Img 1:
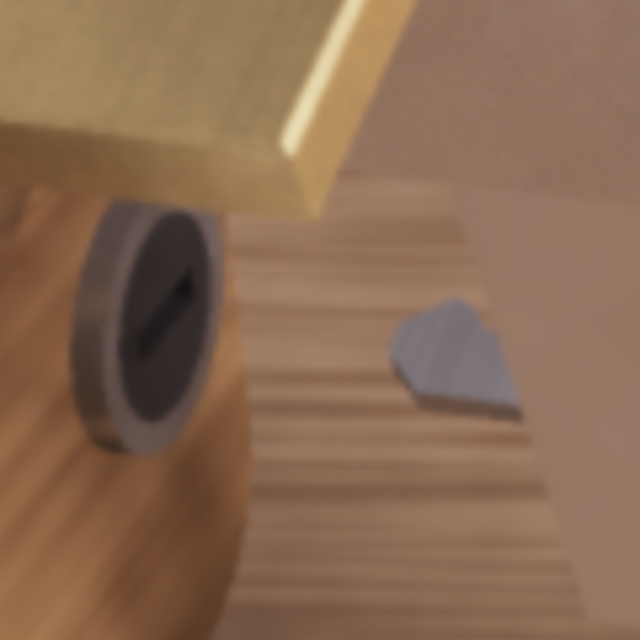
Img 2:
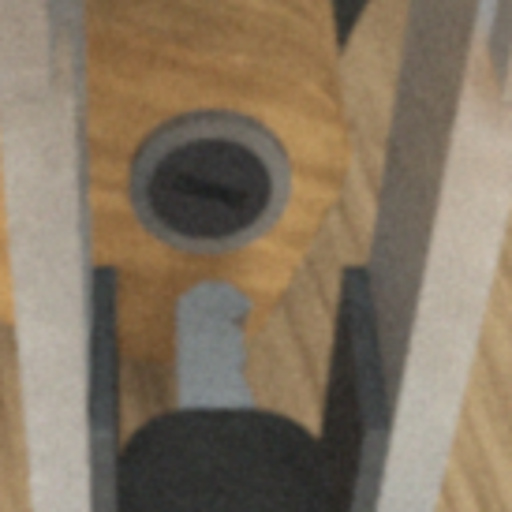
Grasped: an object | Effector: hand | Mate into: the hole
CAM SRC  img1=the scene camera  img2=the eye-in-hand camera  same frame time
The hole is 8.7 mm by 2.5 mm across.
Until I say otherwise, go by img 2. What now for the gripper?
Twist the object 19 degrees clockwise, as seen from its tail end. Then push it straight in.
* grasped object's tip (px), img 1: (396, 346)
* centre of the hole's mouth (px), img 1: (165, 316)
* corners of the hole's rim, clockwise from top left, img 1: (190, 266), (194, 297), (139, 366), (135, 335)
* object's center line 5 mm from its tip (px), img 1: (467, 355)
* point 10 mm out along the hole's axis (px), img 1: (303, 334)
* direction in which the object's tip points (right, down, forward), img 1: [-0.96, -0.09, 0.26]
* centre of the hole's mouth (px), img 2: (210, 190)
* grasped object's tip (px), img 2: (214, 288)
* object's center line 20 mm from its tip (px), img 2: (220, 424)
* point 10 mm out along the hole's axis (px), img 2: (212, 248)
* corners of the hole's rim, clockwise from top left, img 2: (178, 172), (249, 192), (241, 208), (170, 188)
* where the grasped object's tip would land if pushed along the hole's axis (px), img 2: (209, 189)
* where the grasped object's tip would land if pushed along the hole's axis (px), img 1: (164, 315)
